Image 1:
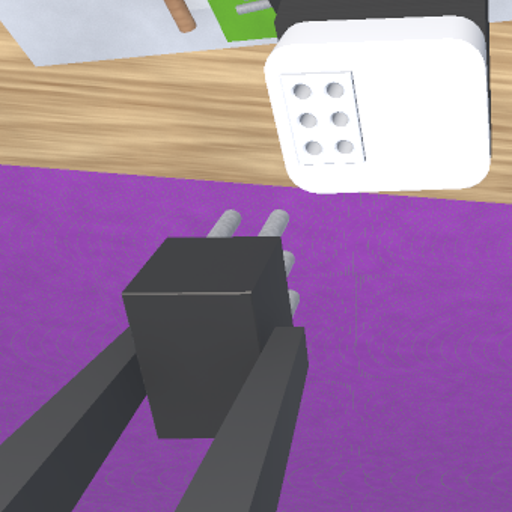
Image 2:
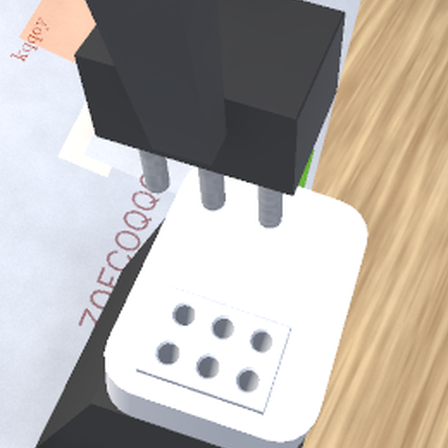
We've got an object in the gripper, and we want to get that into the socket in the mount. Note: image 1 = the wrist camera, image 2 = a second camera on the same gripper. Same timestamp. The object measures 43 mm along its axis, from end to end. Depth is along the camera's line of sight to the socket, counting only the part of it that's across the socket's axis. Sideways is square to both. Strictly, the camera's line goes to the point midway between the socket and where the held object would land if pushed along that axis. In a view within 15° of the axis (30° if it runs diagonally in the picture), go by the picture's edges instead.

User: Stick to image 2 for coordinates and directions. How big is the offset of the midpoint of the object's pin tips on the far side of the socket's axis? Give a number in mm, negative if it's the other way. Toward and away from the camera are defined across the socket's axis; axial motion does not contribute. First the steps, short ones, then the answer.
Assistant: Image 2: leading end at [225, 177], socket at [216, 346]
Image 1: leading end at [262, 258], socket at [323, 121]
Let g be the gap along the axis, d the offset away from image 2's camera, and s the offset to the right in image 2
s ≈ -6.6 mm
In image 2 it looks 32.4 mm out along the axis: 0.33 g + 0.94 d + 0.04 s = 32.4
In image 1 it looks 38.9 mm out along the axis: 0.52 g - 0.52 d + 0.68 s = 38.9
Solving: g = 87.5 mm, d = 4.0 mm
So: 4.0

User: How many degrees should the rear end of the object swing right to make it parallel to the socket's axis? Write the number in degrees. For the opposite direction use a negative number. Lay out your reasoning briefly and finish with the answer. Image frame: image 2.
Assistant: Leading end at [225, 177]
10 mm back along its center line: [223, 148]
If it were straight, that would be at [230, 151]
The difference has a component of 7.1 px left
At about 5.19 px/mm, that's 7.1 / 5.19 = 1.4 mm
Its rear end leans asin(1.4 / 10) = 8° that way, so its leading end points right
So: 8

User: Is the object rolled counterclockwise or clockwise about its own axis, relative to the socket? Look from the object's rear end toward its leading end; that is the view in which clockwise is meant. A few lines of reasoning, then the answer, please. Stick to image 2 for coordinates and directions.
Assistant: Across its leading end, its midline runs from [163, 158] to [288, 196]
Matched to the socket, that would run from [162, 160] to [289, 194]
So it's rolled about 2° clockwise
So: clockwise
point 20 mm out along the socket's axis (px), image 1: [312, 148]
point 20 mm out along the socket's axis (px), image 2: [223, 321]
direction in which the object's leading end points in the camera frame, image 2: [-0.09, 0.64, 0.76]
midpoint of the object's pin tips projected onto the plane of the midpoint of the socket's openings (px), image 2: [197, 329]
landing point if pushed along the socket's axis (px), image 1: [328, 104]
